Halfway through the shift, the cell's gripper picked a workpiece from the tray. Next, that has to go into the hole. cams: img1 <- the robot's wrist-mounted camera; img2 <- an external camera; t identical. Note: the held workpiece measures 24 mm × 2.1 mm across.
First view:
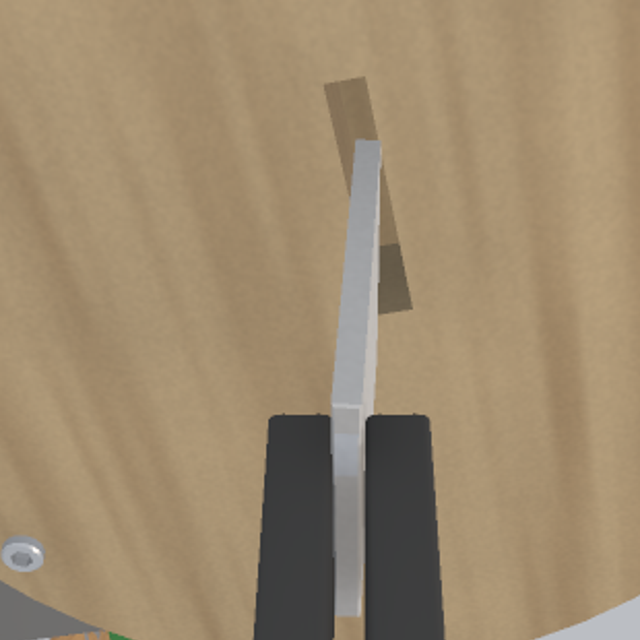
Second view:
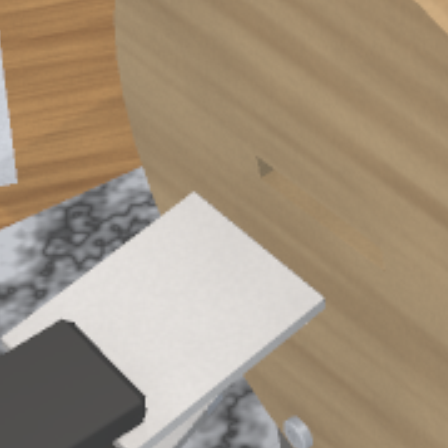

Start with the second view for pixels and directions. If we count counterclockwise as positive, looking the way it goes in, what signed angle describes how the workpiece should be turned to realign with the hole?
11°
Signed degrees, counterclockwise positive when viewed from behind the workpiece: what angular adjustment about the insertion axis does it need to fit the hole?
+11
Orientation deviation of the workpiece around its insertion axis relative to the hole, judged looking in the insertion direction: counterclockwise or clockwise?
clockwise
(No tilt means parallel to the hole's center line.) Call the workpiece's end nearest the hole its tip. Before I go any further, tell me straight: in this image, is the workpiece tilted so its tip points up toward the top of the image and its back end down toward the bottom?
Yes
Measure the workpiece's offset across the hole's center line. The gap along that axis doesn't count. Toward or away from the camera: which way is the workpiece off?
Away from the camera
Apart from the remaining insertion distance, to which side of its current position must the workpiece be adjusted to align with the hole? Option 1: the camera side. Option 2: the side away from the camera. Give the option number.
1
